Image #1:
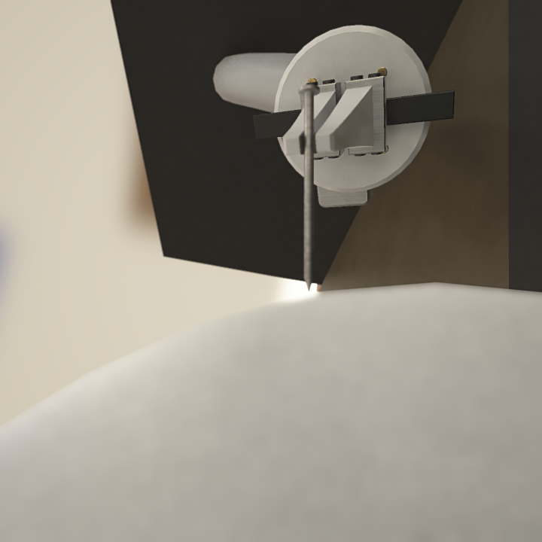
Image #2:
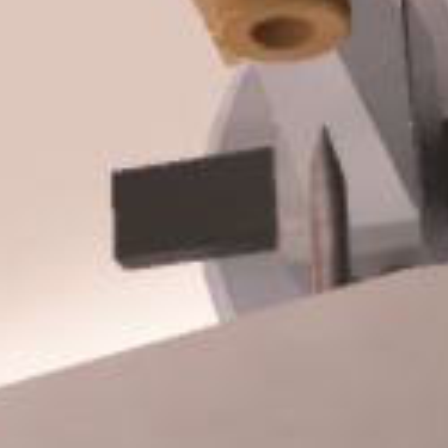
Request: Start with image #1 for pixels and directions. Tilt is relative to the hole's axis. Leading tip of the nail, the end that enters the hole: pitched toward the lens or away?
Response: Away
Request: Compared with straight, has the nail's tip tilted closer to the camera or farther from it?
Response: Farther from the camera.
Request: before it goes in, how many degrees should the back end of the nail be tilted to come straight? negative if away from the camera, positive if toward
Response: -3°
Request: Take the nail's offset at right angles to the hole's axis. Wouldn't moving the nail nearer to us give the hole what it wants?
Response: No
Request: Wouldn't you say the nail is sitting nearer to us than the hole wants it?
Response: Yes
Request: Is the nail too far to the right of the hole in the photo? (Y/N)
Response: Y
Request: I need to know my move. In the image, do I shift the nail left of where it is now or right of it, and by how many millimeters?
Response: Left of it, 2.0 mm
